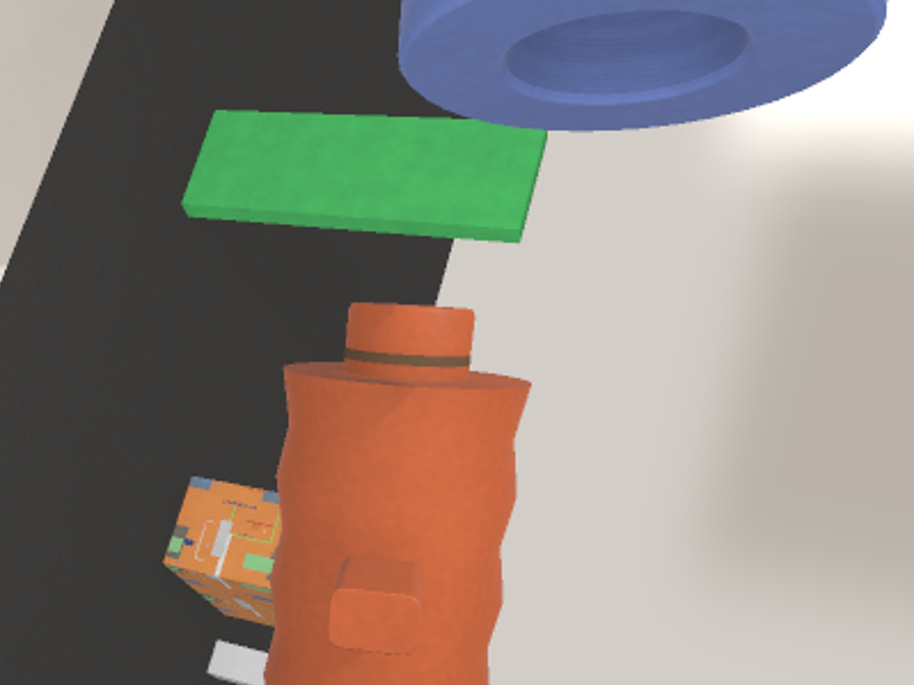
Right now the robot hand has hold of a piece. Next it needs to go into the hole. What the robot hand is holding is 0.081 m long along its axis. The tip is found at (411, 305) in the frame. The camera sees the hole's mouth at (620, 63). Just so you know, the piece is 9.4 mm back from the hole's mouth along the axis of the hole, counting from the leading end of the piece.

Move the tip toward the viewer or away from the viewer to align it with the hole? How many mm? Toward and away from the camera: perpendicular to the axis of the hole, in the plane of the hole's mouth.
toward, 27.5 mm

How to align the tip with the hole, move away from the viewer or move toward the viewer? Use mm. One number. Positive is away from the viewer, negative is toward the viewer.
-27.5

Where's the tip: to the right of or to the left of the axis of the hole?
left

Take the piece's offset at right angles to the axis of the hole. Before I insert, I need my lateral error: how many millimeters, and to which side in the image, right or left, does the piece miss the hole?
12.2 mm, left

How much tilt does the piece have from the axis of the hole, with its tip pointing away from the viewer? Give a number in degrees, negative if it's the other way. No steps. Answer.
-9

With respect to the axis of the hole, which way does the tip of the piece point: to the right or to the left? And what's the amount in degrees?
right, 2°

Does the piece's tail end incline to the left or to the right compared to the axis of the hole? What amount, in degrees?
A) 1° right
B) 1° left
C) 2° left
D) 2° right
C
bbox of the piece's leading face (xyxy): [352, 302, 472, 309]
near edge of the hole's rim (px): (639, 14)
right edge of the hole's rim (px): (743, 59)
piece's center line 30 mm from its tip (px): (380, 632)
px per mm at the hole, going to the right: 19.5
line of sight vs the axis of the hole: 70°
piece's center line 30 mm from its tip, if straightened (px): (386, 647)
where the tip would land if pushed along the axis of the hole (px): (420, 193)
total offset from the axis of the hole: 30.1 mm
